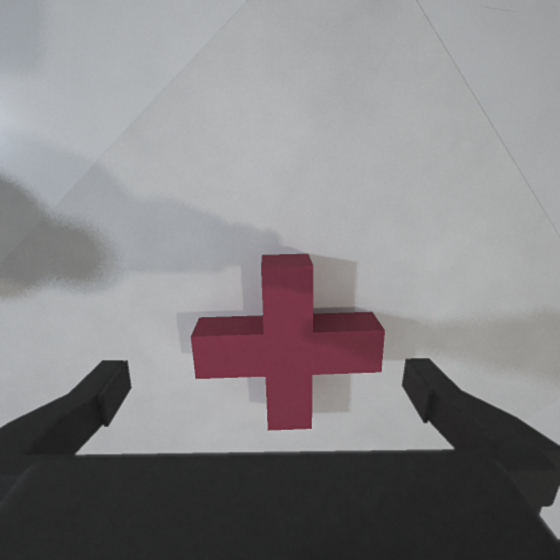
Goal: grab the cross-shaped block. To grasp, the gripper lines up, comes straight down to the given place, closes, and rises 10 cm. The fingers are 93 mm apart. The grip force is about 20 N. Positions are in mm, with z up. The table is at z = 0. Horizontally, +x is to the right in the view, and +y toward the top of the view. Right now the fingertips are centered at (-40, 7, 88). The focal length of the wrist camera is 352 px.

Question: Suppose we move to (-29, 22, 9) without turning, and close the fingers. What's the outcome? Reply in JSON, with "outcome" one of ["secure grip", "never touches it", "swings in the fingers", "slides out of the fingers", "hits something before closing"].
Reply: {"outcome": "secure grip"}

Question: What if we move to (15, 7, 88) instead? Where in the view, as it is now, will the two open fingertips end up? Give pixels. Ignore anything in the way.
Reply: (293, 371) and (558, 369)

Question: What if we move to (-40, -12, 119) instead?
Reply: (98, 497) and (434, 491)
